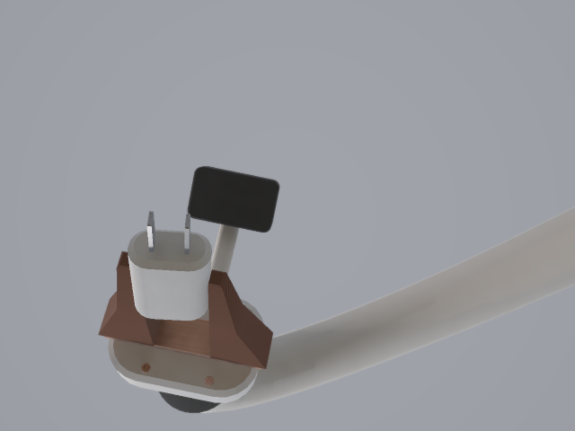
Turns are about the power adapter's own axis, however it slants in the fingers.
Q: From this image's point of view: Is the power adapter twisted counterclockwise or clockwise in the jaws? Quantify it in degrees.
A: Counterclockwise, 10°

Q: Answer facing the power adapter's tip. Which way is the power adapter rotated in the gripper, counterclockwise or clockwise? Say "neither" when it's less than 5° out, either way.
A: Counterclockwise

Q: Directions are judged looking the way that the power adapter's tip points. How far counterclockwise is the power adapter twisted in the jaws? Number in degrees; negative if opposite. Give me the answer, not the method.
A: -10

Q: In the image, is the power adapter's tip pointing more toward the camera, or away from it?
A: Toward

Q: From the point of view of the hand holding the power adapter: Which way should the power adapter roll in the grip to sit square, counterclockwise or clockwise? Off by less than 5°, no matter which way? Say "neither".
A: Counterclockwise
